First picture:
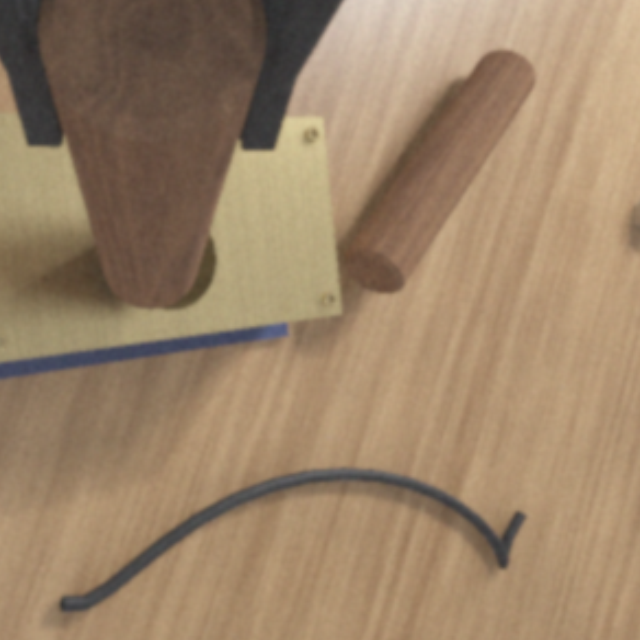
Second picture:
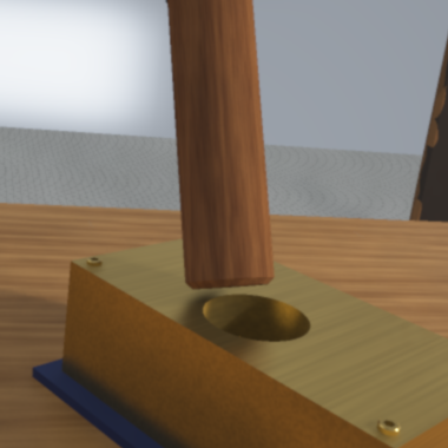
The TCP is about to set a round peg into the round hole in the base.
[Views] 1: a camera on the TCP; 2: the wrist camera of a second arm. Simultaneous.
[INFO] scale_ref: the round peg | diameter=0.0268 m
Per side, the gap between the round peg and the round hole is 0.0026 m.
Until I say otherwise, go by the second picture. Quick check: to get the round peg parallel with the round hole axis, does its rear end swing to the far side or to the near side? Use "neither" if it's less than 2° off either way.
near side
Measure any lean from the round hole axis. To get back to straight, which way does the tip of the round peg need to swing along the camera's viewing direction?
Away from the camera
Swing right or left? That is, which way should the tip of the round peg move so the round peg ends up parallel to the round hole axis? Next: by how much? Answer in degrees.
left, 13°
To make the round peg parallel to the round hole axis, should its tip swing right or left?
left
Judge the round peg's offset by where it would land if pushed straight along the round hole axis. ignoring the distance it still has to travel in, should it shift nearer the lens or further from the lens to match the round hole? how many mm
nearer the lens, 4.7 mm
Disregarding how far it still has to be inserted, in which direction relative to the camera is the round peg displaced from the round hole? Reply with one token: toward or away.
away
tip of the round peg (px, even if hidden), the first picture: [150, 264]
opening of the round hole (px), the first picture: [170, 256]
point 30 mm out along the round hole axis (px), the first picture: [223, 241]
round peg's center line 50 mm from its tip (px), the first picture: [151, 210]
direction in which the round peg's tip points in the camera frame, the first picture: [-0.02, 0.06, 1.00]
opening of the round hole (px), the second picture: [256, 316]
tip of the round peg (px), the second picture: [230, 286]
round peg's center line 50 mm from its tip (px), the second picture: [218, 123]
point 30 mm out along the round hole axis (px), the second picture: [271, 220]
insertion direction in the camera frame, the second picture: [-0.12, 0.95, 0.28]
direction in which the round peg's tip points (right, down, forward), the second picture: [0.06, 0.99, -0.13]
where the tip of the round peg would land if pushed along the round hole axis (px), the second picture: [227, 305]
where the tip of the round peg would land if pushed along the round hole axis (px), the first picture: [141, 266]
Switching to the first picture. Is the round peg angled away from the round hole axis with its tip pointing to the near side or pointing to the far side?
far side
